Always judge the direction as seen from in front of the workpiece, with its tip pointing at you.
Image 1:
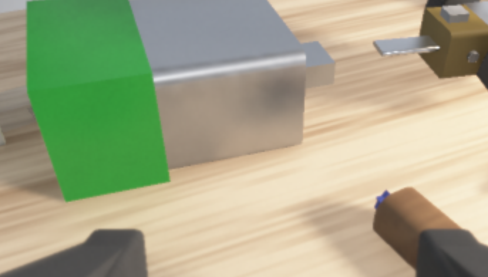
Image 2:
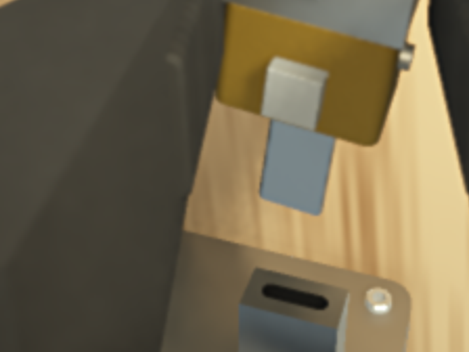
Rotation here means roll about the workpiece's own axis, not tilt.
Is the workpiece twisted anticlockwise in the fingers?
Yes
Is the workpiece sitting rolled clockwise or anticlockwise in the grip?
Anticlockwise
